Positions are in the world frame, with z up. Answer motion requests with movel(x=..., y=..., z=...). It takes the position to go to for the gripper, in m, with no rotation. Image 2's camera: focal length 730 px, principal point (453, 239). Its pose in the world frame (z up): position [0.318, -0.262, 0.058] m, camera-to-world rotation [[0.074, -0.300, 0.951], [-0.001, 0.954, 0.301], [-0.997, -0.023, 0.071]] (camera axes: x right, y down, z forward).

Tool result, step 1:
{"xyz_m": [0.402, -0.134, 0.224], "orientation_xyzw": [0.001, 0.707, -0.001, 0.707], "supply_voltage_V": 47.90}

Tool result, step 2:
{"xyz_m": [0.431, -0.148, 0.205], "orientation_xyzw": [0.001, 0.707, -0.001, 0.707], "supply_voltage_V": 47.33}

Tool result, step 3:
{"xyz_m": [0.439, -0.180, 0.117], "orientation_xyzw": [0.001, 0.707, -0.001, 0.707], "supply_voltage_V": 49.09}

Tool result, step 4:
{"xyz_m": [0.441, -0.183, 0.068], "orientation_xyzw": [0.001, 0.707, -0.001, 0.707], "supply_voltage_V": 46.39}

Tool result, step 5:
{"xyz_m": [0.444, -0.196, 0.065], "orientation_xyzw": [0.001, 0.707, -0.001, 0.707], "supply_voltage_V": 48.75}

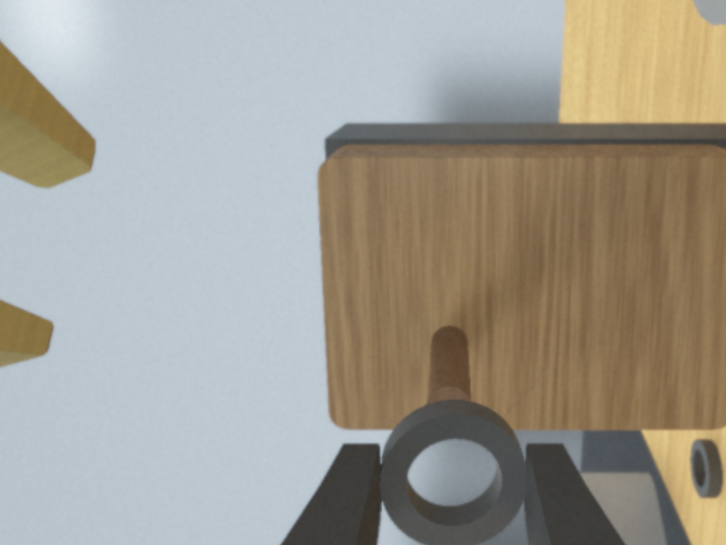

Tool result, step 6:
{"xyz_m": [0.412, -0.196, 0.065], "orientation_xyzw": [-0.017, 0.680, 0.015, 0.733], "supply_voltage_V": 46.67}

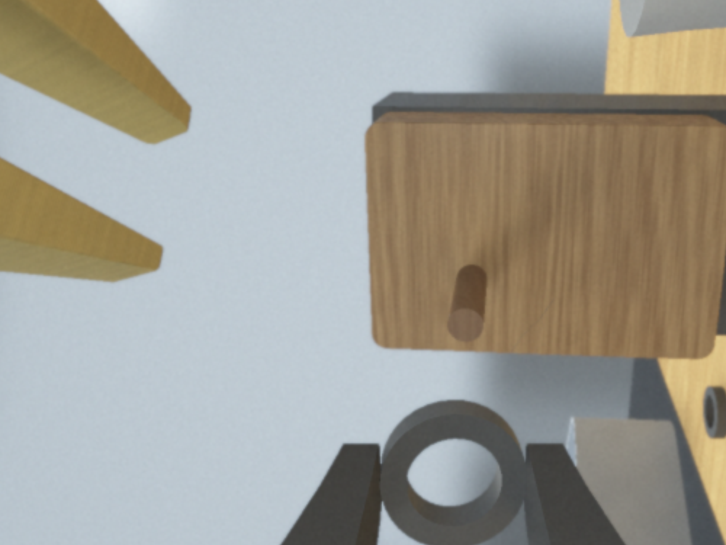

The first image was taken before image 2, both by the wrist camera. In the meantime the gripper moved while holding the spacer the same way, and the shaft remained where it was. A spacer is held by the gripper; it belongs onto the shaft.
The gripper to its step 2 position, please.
movel(x=0.431, y=-0.148, z=0.205)
